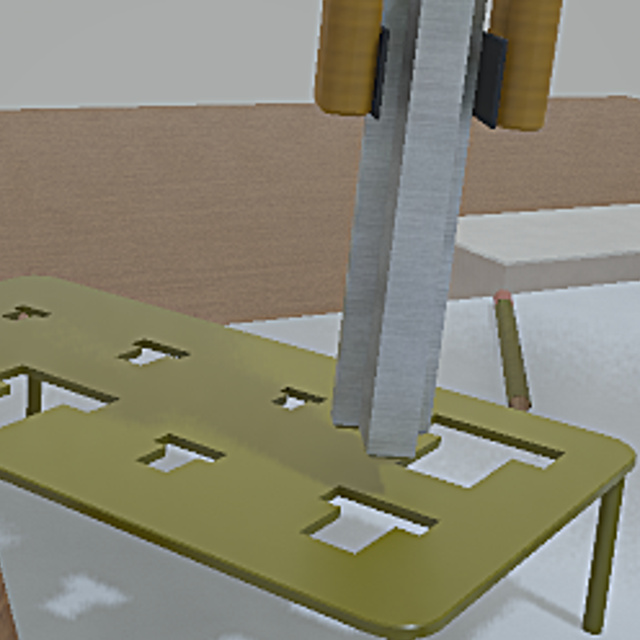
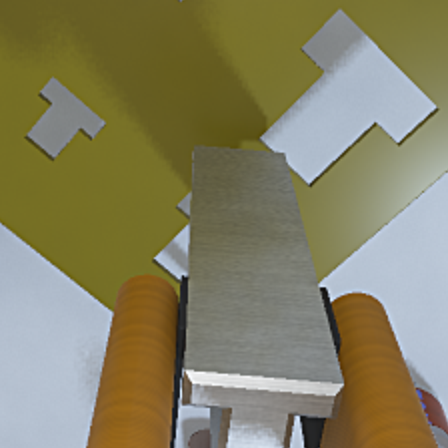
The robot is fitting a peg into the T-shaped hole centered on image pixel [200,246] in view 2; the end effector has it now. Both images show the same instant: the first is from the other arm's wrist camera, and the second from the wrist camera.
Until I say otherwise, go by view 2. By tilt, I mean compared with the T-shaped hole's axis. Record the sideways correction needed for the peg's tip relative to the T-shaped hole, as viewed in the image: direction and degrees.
Right, 1.8°

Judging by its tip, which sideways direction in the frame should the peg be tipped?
Right

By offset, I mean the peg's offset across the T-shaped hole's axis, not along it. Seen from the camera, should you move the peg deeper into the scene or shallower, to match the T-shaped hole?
Deeper

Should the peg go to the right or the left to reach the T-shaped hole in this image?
The left

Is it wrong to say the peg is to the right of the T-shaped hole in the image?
No

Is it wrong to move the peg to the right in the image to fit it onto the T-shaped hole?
Yes

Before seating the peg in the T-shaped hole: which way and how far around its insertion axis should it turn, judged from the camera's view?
clockwise 37.4°
